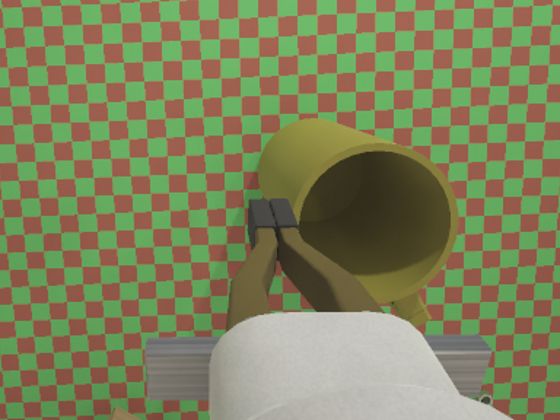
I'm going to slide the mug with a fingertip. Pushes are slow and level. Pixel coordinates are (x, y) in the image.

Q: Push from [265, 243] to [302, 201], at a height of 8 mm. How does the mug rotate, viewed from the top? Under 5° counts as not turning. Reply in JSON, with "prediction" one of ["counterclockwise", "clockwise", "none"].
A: {"prediction": "none"}
